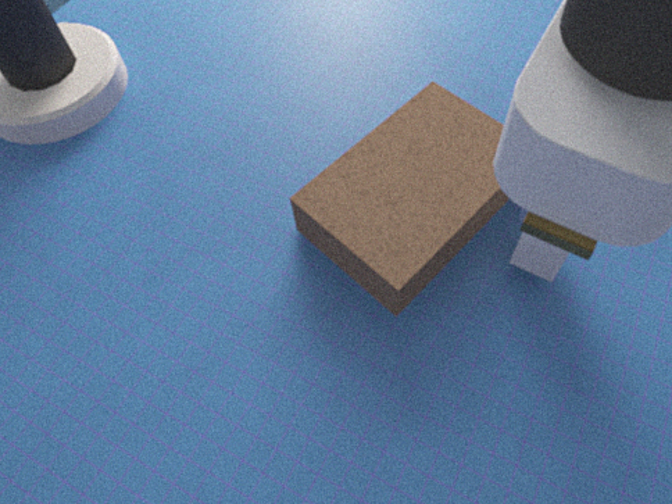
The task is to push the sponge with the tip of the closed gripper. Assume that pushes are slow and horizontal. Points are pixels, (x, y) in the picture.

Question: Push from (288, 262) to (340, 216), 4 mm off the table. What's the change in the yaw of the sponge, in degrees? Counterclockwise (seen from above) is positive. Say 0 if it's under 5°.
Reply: -9
